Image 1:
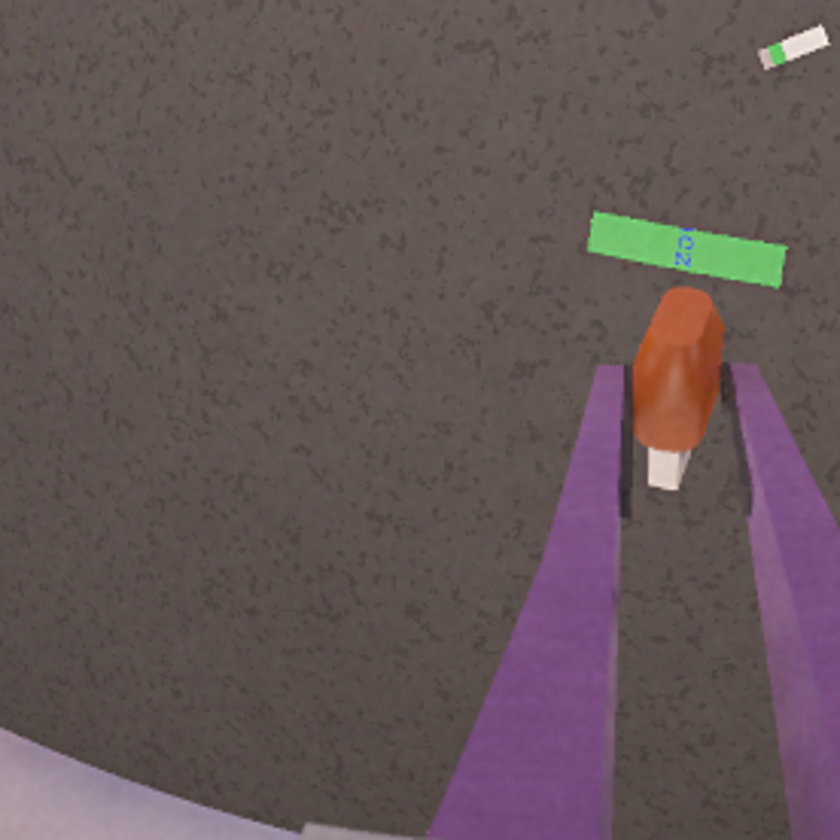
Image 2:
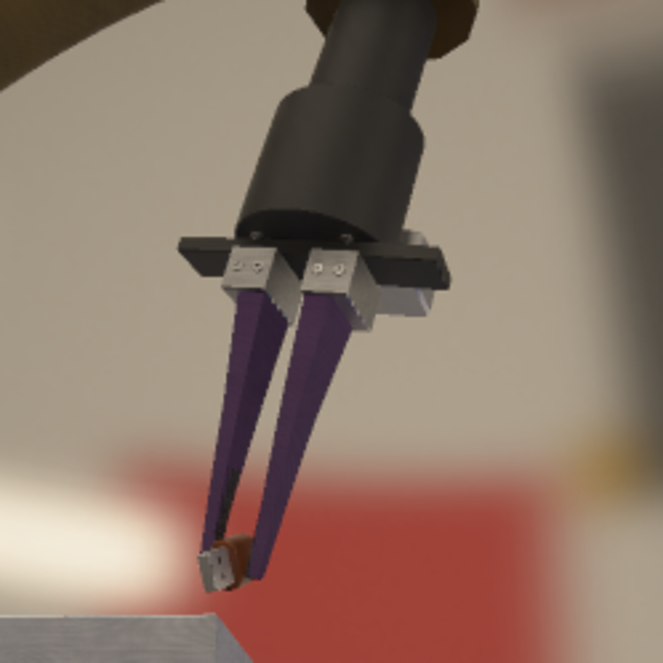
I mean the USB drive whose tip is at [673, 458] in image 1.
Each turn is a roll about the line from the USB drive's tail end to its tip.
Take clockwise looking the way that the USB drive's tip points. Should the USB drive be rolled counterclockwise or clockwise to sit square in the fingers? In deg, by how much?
counterclockwise, 17.3°
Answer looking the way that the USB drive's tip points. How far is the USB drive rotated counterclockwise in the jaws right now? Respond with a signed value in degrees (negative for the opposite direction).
-17.3
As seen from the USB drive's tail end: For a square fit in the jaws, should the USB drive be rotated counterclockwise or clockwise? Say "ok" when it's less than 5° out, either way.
counterclockwise
